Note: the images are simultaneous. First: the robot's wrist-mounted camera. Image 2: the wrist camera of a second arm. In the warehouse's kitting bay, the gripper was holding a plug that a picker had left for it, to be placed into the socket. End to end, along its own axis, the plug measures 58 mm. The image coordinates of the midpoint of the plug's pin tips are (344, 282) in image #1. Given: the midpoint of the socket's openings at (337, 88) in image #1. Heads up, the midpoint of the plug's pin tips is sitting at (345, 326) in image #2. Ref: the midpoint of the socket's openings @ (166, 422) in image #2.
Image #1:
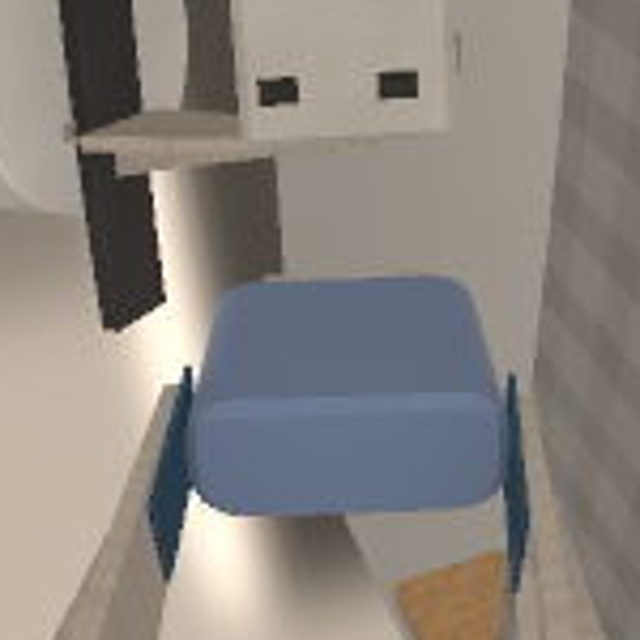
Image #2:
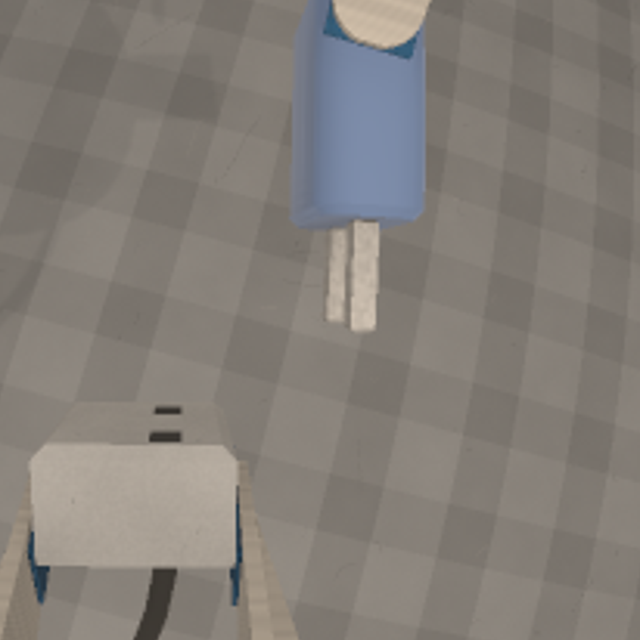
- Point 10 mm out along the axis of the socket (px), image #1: (336, 99)
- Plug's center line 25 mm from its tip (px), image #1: (346, 347)
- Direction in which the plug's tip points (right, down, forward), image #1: [-0.04, -0.38, 0.93]
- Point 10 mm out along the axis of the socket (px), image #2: (166, 366)
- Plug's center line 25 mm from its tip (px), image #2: (350, 184)
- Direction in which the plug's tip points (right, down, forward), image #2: [-0.03, 0.99, 0.10]
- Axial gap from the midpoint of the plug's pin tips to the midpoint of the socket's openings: 17.2 mm
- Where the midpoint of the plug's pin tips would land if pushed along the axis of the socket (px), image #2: (342, 421)
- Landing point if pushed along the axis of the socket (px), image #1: (345, 249)
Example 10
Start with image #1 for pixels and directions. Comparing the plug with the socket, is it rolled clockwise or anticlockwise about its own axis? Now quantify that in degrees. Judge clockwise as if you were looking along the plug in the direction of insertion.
1.4 degrees clockwise
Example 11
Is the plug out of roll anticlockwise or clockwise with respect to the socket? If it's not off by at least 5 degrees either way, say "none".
none
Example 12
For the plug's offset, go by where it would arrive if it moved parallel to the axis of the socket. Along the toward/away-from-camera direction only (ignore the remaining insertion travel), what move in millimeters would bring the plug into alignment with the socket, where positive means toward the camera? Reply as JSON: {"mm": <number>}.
{"mm": 31.2}
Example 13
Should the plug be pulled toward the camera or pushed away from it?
pulled
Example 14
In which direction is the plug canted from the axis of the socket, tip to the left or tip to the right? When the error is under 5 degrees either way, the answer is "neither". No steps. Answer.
neither
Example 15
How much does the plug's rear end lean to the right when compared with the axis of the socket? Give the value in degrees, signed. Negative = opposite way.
1.1
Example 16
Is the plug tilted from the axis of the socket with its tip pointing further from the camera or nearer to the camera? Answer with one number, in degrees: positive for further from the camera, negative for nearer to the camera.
-1.9
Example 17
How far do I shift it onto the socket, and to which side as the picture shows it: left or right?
3.3 mm to the left
